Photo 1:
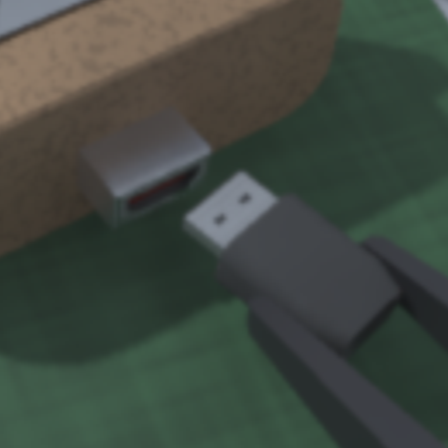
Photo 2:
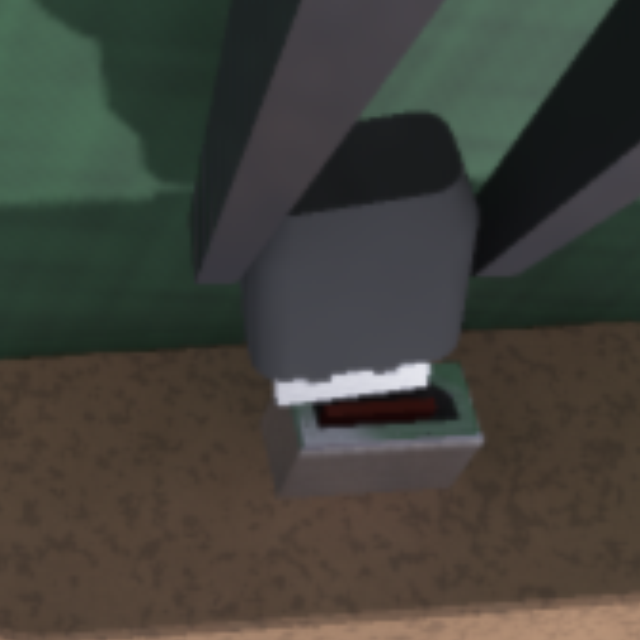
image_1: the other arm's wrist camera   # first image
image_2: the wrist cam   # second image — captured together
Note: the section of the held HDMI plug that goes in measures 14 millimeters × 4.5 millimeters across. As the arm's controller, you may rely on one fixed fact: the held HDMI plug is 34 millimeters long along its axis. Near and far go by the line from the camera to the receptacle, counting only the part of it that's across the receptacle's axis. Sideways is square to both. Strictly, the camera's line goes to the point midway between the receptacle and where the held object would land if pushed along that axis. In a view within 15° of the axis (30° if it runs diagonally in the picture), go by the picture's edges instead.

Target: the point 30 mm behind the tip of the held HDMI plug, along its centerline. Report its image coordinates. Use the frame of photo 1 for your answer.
[352, 314]
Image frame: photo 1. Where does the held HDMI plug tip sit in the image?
[210, 202]
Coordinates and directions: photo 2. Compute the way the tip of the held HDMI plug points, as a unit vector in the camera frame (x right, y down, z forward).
[0.21, 0.51, 0.84]
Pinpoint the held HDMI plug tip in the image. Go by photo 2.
[346, 377]
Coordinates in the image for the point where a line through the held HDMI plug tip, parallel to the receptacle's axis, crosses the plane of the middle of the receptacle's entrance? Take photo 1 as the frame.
[189, 176]
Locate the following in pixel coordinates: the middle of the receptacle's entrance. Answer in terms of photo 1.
[162, 190]
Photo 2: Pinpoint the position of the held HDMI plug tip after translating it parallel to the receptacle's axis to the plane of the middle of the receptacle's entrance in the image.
[331, 408]
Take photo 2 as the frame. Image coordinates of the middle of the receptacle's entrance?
[383, 403]
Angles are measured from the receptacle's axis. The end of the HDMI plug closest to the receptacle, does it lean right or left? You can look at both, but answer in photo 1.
It leans left.
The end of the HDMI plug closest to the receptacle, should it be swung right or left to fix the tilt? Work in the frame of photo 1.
It should be swung right.
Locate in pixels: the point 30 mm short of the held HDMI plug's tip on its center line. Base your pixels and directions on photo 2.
[354, 190]
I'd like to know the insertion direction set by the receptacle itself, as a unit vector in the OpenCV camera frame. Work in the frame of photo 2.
[-0.02, 0.52, 0.86]
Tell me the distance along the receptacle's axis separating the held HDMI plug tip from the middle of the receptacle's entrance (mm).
6.1 mm
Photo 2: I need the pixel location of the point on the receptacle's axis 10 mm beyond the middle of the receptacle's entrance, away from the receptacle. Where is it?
[412, 351]
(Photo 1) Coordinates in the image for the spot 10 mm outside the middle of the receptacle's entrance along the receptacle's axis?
[197, 233]
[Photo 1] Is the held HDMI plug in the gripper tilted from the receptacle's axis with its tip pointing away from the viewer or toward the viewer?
Toward
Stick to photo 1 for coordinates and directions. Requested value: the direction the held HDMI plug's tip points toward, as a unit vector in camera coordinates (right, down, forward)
[-0.68, -0.57, 0.47]
